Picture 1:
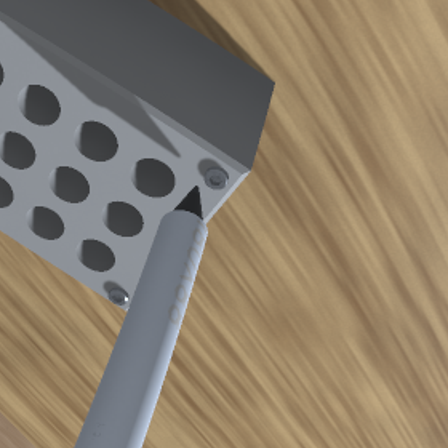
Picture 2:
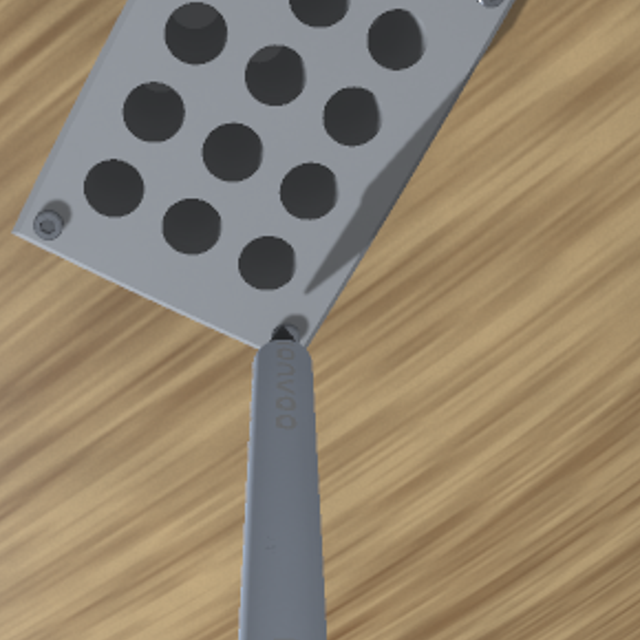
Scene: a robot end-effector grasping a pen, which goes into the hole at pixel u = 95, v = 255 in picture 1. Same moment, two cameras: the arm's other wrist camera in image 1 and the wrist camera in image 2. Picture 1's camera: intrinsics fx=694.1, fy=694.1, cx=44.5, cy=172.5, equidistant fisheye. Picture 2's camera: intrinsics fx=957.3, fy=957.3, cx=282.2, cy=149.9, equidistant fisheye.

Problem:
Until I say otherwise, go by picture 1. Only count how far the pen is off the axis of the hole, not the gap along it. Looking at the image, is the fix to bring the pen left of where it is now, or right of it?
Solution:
The fix is to bring it left.
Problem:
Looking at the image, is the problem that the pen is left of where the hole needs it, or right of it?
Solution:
It's right of it.
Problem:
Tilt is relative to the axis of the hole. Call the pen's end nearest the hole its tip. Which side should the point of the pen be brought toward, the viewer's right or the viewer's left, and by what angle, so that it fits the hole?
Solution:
The viewer's right, 4°
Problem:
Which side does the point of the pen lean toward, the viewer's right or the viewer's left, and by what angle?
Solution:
The viewer's left, 4°
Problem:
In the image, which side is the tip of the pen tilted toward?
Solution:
Left
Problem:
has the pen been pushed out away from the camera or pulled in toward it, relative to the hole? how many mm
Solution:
pulled in toward the camera, 37.3 mm
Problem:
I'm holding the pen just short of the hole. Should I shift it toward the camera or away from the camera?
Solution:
I should shift it away from the camera.
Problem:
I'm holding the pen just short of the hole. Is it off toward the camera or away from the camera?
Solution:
It's off toward the camera.
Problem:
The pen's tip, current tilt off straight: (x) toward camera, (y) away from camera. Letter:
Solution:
x
